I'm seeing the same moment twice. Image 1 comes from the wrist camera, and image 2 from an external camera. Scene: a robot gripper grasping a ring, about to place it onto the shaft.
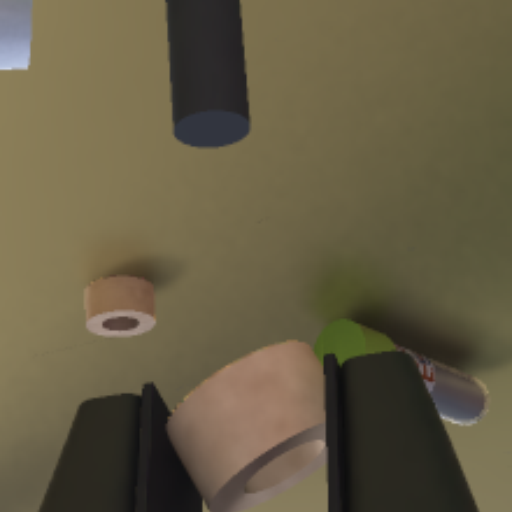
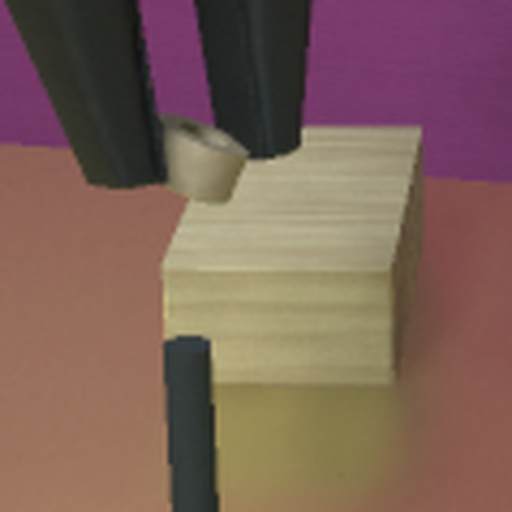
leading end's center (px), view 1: (237, 388)
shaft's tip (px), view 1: (212, 129)
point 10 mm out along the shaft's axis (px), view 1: (219, 230)
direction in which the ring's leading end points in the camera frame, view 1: [-0.50, -0.76, 0.41]
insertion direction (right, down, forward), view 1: [-0.08, -0.88, 0.46]
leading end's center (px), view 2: (182, 183)
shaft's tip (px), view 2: (186, 344)
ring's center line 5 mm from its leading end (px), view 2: (196, 151)
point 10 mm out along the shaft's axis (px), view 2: (183, 279)
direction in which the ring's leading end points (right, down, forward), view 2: [-0.40, 0.90, 0.17]
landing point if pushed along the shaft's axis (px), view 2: (191, 344)
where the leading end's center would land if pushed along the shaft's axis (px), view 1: (218, 130)
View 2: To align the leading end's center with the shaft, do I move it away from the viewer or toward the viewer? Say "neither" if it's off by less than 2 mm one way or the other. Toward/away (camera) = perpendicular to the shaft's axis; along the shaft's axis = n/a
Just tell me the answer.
neither
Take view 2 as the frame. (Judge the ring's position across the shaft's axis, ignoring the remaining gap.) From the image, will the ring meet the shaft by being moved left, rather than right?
Yes
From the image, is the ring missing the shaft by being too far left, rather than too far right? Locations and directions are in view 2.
No
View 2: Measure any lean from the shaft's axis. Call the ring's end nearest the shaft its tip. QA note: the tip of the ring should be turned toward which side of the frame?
Right
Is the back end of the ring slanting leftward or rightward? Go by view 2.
It slants rightward.
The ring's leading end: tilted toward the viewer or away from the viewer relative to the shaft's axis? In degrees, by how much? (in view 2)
toward, 5.2°
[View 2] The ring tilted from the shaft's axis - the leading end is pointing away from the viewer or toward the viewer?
toward
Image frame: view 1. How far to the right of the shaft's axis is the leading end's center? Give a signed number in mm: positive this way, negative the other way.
1
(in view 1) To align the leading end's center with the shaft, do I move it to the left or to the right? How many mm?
left, 1 mm
